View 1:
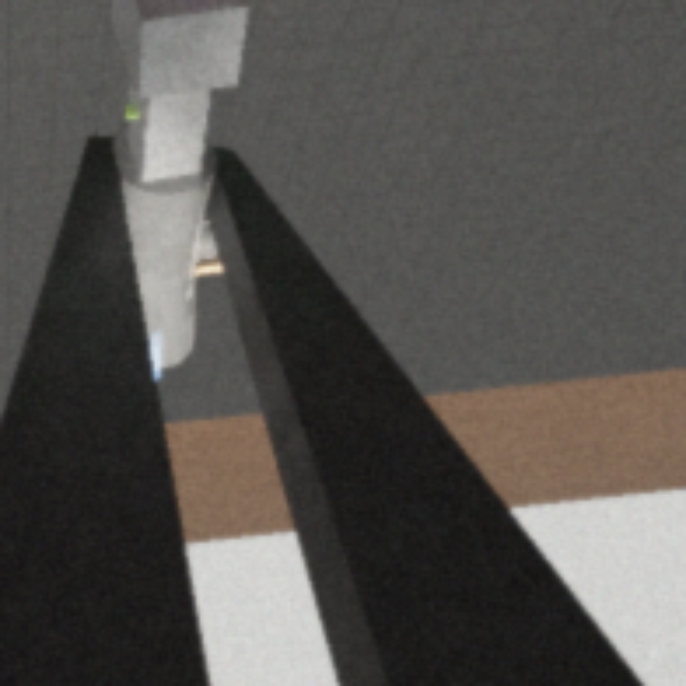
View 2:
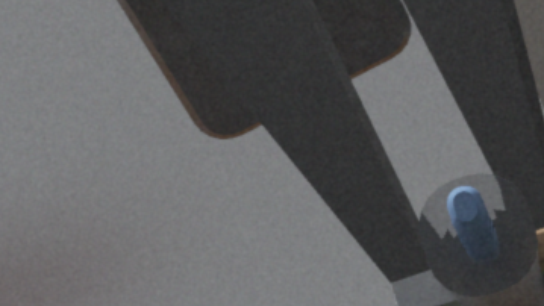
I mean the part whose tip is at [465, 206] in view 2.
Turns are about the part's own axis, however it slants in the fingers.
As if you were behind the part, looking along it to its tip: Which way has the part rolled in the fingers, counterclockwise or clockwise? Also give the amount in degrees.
11 degrees counterclockwise

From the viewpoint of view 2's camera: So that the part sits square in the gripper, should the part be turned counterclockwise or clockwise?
Counterclockwise
